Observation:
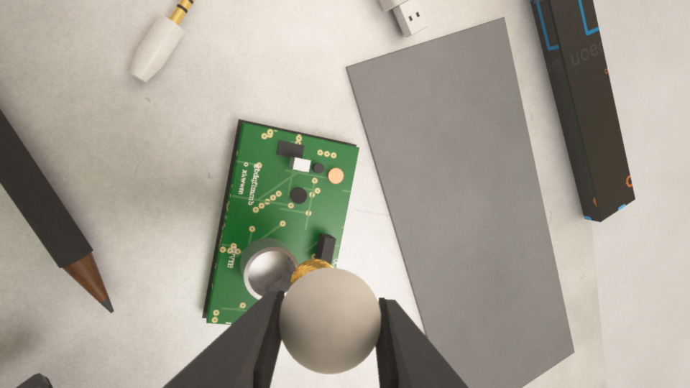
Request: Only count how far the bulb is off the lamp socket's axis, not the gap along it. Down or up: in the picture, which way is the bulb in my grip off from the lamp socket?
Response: up

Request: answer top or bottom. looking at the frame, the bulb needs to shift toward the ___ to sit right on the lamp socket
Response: bottom

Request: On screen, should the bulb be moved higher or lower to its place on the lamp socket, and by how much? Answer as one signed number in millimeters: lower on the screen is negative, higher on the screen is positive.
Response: -0.9 mm

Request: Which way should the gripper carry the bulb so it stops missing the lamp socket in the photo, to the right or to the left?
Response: It should carry it to the left.

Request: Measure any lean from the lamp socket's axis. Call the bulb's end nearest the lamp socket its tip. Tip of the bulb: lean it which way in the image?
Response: Left

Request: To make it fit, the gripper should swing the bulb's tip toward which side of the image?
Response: Left
